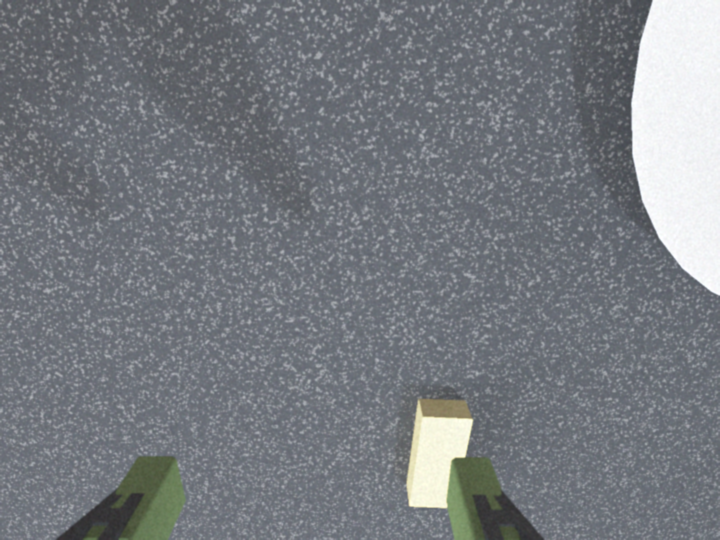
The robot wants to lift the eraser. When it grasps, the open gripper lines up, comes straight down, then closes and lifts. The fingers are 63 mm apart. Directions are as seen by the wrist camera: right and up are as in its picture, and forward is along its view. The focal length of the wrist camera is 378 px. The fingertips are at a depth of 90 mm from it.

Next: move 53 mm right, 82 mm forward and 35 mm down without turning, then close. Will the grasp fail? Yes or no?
No

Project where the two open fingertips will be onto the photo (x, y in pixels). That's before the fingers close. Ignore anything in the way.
(384, 456) and (523, 457)
